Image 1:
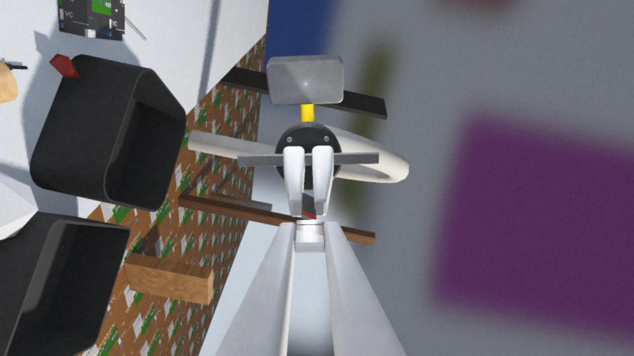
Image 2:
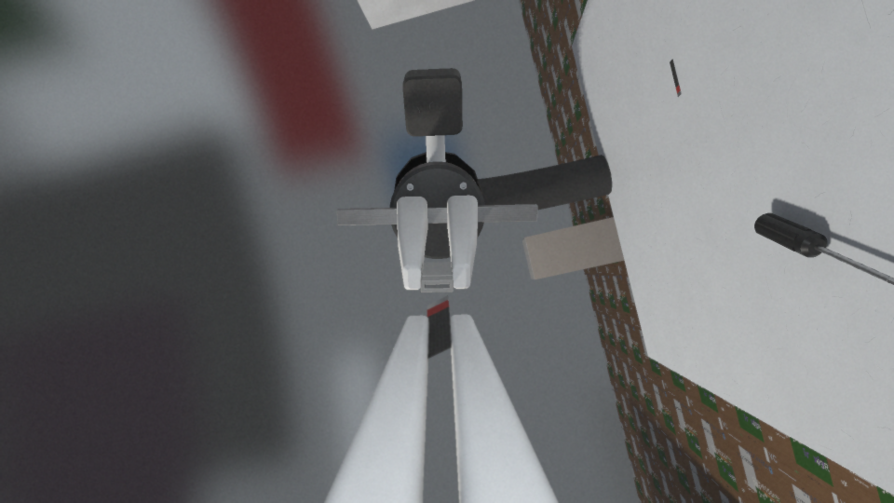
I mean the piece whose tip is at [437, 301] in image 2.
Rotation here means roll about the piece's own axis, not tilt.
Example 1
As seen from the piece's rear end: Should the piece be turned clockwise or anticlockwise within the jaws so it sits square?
clockwise
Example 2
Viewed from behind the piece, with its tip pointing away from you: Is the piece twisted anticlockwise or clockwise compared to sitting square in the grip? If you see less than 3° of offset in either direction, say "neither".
anticlockwise
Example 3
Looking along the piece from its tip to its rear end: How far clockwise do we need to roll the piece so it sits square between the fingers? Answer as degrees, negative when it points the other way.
-26.2
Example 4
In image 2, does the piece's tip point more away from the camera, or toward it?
away
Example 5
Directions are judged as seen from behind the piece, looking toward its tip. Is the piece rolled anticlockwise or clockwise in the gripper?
anticlockwise
